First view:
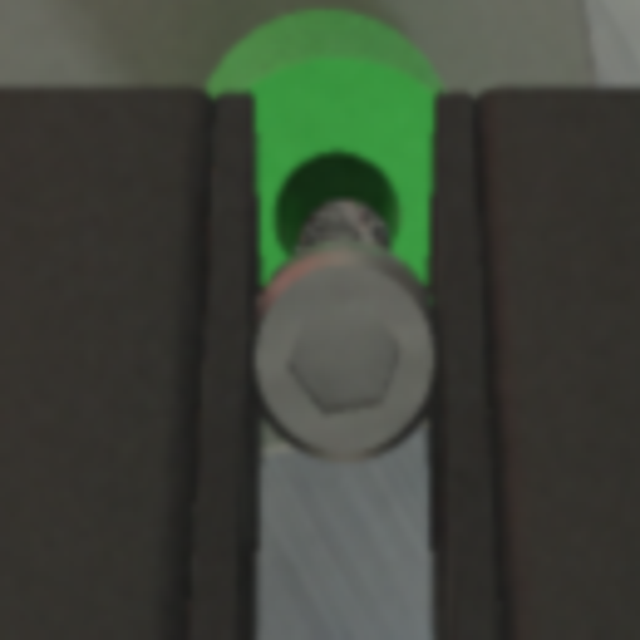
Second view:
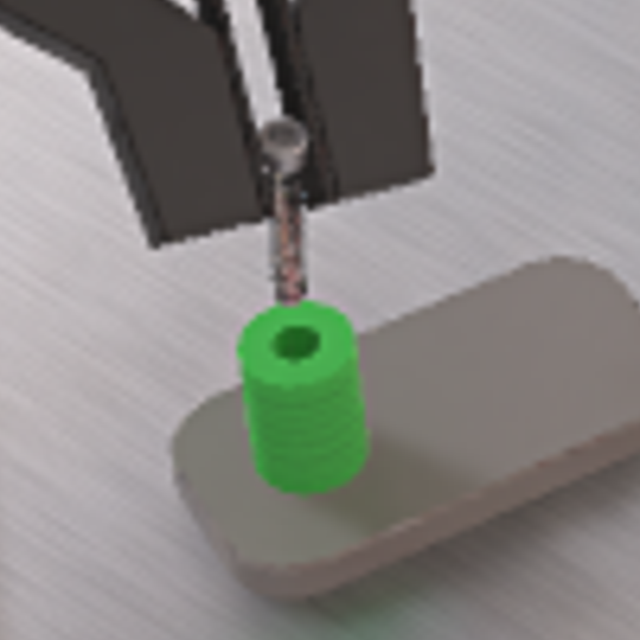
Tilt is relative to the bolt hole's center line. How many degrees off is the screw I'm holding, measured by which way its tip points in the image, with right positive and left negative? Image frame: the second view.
-3°

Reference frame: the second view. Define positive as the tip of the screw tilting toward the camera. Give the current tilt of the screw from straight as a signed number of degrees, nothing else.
-5

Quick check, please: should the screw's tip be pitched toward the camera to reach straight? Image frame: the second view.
Yes

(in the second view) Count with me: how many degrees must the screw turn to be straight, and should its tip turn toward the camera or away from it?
5 degrees, toward the camera.
